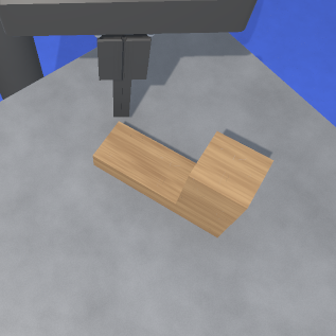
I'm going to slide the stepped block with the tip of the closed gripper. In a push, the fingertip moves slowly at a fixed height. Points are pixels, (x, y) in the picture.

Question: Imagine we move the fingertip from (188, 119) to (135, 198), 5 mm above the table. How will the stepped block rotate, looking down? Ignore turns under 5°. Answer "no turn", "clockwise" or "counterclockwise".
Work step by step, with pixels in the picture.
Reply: In the picture, it goes mostly down.
The center of mass is at (191, 180). Projected to the push's height, it's at (186, 191).
The push's line passes left of the center of mass.
Pushing down, left of the center of mass, turns it counterclockwise.
Answer: counterclockwise
